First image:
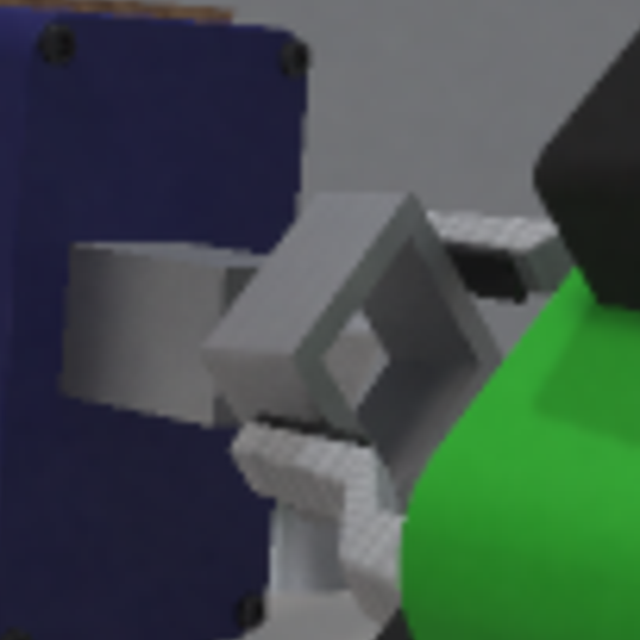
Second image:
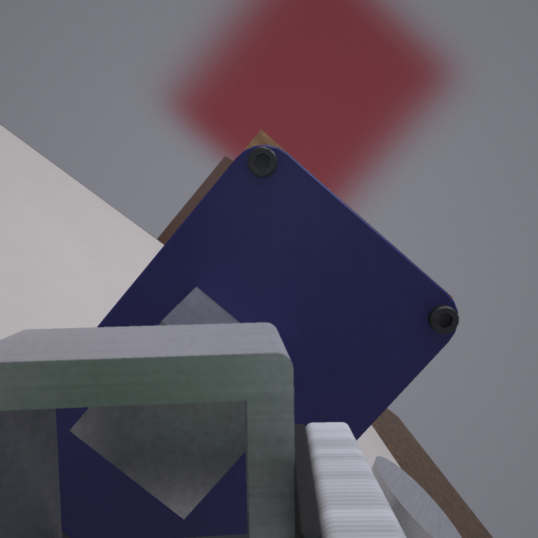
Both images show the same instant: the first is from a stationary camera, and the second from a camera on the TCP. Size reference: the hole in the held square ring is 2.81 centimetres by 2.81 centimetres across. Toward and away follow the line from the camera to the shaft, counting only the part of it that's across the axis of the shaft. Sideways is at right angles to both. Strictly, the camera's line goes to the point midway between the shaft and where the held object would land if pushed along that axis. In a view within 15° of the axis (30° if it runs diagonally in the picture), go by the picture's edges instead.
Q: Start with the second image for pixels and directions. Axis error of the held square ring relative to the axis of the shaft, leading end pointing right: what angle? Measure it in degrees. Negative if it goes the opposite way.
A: -2.6
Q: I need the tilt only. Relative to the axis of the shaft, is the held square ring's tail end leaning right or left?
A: right
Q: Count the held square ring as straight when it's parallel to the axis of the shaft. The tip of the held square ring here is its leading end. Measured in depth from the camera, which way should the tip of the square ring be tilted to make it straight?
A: Toward the camera
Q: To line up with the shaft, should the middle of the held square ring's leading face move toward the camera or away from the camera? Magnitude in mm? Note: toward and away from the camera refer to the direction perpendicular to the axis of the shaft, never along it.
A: toward, 1 mm
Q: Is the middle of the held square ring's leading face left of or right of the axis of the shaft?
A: left
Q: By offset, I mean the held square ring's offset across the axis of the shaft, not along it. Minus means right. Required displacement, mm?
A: -1 mm
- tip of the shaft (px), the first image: (273, 344)
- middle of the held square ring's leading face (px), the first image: (311, 357)
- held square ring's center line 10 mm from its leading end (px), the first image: (360, 359)
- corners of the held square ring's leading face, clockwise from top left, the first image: (319, 187), (417, 360), (303, 527), (195, 353)
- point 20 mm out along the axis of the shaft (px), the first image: (367, 361)
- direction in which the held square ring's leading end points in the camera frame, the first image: [-0.79, -0.02, 0.62]
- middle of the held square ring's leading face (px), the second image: (153, 451)
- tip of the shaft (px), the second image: (173, 423)
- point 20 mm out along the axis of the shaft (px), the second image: (139, 494)
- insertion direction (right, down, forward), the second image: [0.01, -0.13, 0.99]
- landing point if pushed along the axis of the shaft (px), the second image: (166, 423)
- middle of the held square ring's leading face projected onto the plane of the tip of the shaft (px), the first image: (269, 349)
